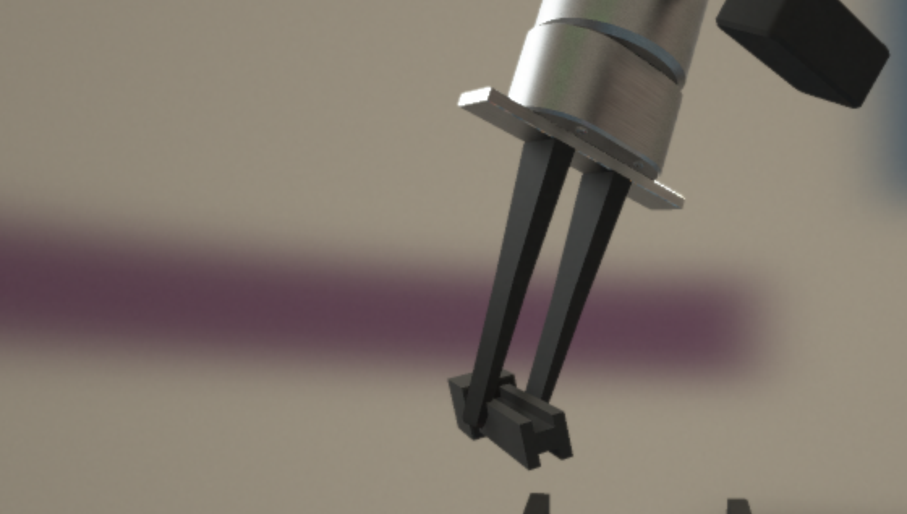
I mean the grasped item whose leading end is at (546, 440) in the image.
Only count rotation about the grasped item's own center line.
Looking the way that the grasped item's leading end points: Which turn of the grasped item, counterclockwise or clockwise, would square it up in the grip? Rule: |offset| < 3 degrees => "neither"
counterclockwise

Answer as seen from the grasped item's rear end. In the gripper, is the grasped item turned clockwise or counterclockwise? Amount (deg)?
32 degrees clockwise

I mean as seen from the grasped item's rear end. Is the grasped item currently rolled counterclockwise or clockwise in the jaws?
clockwise

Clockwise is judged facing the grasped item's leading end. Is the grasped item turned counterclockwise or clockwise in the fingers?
counterclockwise
